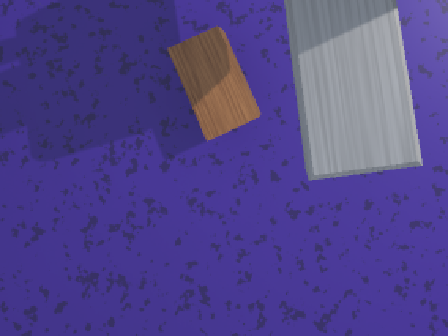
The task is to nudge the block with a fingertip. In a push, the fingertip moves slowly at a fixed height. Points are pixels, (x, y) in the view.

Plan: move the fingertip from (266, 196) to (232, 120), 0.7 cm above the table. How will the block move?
It slides along with almost no turn.
